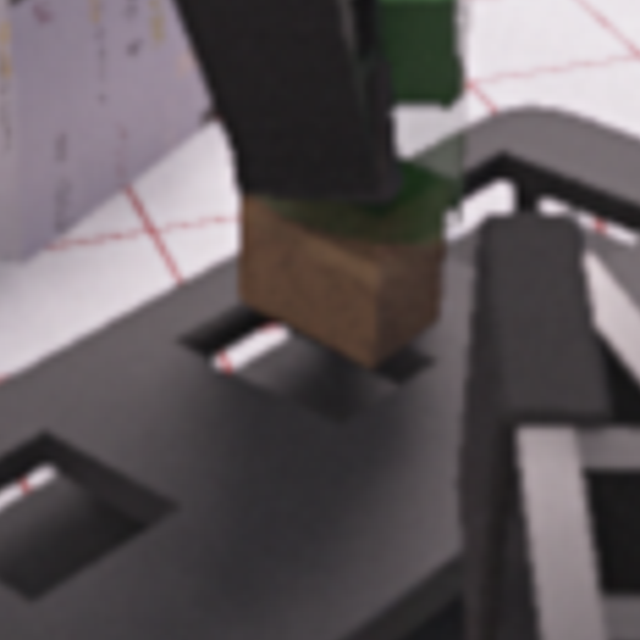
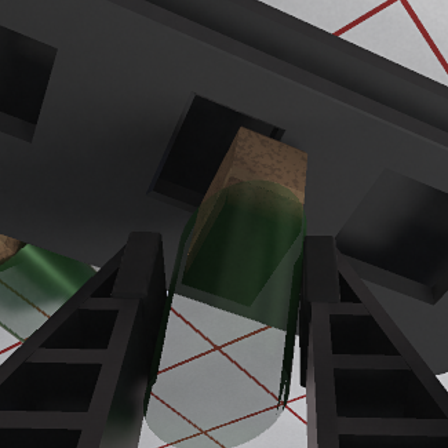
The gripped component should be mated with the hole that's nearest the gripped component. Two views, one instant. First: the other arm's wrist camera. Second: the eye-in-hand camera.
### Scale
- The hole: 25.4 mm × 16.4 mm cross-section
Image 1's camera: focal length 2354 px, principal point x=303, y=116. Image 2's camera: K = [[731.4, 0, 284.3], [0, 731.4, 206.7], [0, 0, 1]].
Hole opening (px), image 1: x=305, y=350
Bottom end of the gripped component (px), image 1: x=337, y=312
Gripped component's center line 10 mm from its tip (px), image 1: x=340, y=243
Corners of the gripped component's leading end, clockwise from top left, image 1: x=240, y=300, x=307, y=262, x=435, y=325, x=370, y=367
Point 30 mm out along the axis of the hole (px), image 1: x=305, y=130
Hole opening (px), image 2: x=212, y=164
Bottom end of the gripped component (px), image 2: x=251, y=177
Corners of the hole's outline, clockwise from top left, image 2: x=194, y=97, x=278, y=132, x=227, y=222, x=151, y=193
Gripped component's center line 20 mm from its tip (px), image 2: x=238, y=254
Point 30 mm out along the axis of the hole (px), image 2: x=186, y=279
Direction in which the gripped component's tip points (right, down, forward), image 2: [0.08, -0.69, 0.72]
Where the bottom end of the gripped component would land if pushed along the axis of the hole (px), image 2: x=252, y=173
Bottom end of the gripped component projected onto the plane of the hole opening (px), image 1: x=337, y=321

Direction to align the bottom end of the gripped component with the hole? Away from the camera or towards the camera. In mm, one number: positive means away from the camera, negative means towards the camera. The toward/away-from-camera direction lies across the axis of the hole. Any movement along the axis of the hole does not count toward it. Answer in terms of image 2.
0

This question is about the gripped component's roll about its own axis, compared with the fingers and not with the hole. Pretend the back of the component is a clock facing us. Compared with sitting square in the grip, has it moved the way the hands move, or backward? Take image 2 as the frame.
It has moved the way the hands move, 23°.

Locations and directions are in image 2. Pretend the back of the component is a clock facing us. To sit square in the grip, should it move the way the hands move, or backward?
It should move backward, 23°.

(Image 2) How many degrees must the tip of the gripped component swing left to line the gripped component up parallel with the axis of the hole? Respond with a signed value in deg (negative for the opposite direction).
1

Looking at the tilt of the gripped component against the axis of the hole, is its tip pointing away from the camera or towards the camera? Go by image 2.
Towards

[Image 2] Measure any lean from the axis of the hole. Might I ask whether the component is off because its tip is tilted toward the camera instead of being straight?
Yes

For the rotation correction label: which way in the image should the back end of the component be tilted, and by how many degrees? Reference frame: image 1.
Left, 2°

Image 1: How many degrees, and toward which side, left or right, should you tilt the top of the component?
2 degrees, left
